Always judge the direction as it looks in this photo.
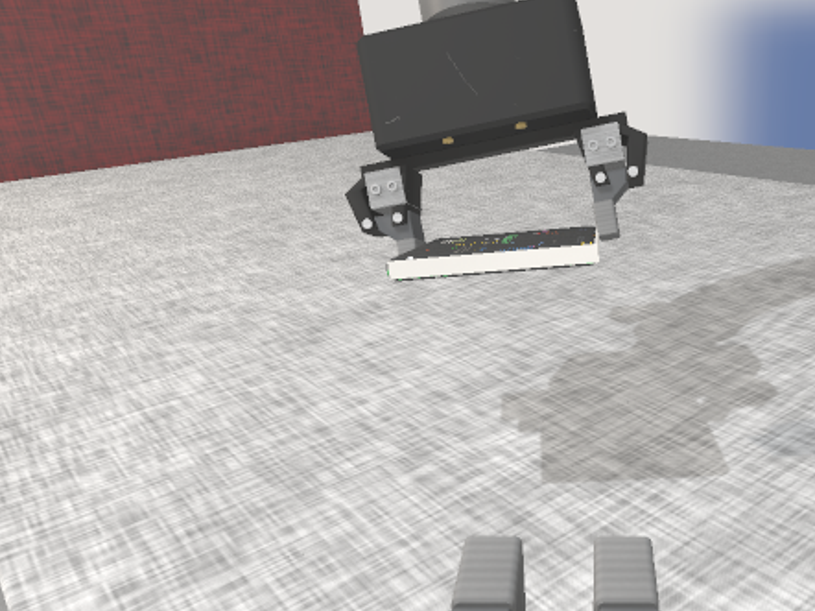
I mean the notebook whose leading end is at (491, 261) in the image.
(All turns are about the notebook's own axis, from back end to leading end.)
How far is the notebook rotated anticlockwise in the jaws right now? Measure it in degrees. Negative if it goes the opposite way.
-6.0
